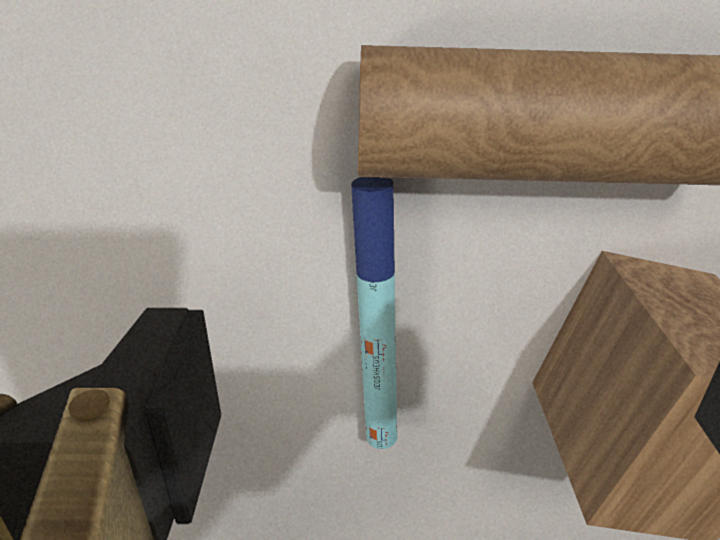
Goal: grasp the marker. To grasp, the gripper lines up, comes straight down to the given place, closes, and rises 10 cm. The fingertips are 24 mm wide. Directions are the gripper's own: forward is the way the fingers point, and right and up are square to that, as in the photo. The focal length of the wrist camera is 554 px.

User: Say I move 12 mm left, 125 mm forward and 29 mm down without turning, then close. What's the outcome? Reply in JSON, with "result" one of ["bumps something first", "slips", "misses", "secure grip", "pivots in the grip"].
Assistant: {"result": "secure grip"}

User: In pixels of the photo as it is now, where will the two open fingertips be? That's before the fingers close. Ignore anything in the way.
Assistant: (262, 206) and (482, 207)

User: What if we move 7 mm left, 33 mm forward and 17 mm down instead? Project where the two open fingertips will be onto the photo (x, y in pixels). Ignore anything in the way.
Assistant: (225, 325) and (587, 327)

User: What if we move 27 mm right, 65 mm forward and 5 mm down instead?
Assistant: (366, 220) and (677, 222)

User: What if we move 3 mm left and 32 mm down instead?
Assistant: (217, 485) and (643, 487)

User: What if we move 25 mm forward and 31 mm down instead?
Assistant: (254, 390) and (612, 391)
